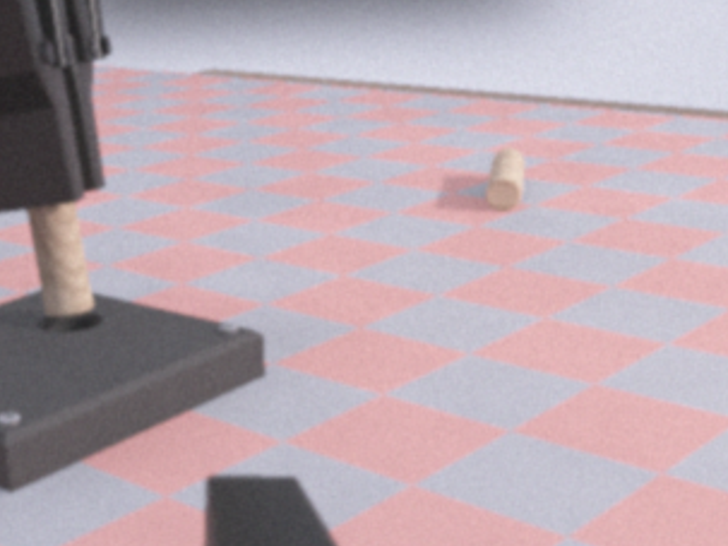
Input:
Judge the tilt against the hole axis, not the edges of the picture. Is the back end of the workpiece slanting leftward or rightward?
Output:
It slants leftward.
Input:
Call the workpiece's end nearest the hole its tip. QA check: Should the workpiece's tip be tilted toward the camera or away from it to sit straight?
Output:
The tip should be tilted 7° away from the camera.
